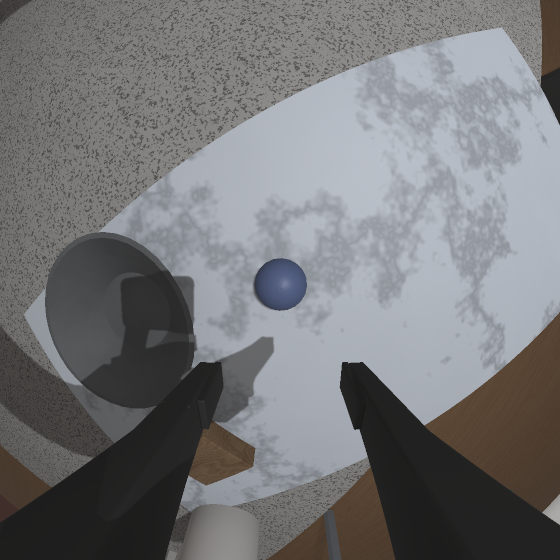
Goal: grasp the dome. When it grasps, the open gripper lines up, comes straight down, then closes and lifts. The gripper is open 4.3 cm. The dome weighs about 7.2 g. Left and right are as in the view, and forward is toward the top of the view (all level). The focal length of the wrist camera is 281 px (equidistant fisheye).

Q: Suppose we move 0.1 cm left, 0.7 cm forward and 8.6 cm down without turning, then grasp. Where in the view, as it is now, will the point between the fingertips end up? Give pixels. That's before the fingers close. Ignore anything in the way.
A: (279, 298)

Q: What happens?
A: It slips out of the fingers as they lift.

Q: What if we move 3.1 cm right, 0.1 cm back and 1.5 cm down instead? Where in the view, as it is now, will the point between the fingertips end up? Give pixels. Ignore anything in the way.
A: (355, 359)

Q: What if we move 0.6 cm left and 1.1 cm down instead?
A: (267, 361)
